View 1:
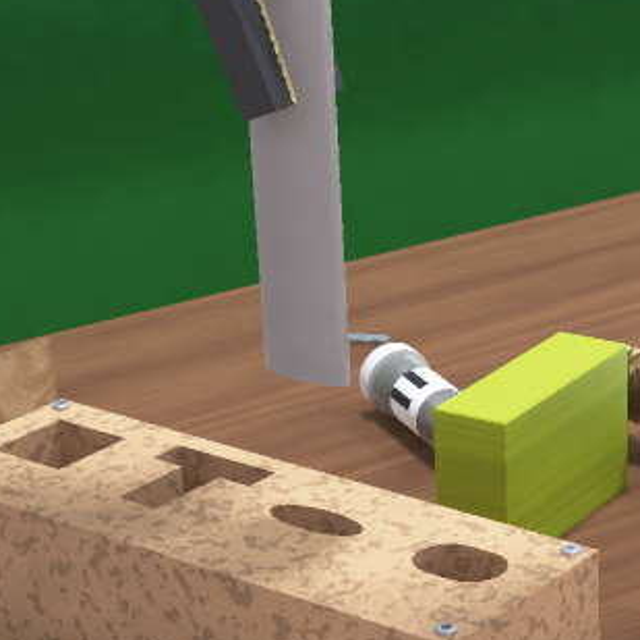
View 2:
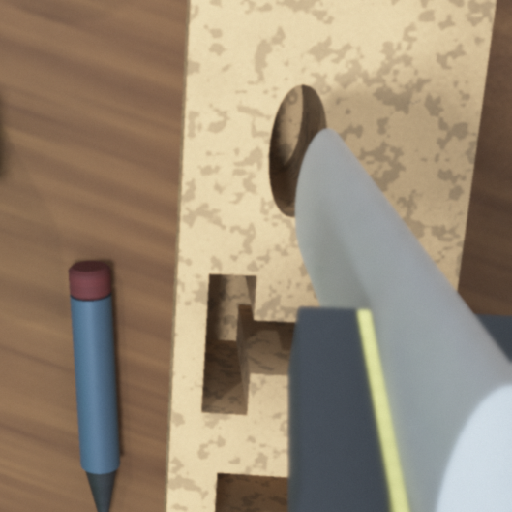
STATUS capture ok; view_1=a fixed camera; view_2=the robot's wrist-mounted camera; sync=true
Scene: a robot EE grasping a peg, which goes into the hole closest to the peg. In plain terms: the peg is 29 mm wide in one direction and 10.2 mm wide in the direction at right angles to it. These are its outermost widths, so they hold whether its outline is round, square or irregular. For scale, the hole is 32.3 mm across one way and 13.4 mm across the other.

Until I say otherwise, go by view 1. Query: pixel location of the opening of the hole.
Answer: (316, 519)

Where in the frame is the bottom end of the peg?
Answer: (307, 374)

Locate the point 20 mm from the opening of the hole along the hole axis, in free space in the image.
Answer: (312, 454)

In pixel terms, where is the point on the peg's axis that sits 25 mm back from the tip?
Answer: (302, 287)

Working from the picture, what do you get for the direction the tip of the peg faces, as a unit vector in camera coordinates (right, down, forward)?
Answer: [0.01, 0.91, 0.41]

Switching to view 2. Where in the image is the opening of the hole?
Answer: (297, 152)

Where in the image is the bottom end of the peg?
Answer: (322, 200)

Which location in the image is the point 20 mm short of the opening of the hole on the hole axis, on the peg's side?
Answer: (308, 172)

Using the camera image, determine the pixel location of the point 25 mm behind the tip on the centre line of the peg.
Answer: (341, 238)

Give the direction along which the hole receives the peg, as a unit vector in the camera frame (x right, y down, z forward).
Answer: [0.14, -0.30, 0.94]

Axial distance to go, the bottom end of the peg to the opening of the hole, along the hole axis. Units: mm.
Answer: 43.4 mm

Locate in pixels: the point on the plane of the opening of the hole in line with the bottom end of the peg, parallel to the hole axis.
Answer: (296, 152)

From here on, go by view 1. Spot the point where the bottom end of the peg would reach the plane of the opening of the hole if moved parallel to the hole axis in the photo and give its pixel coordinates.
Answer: (316, 519)
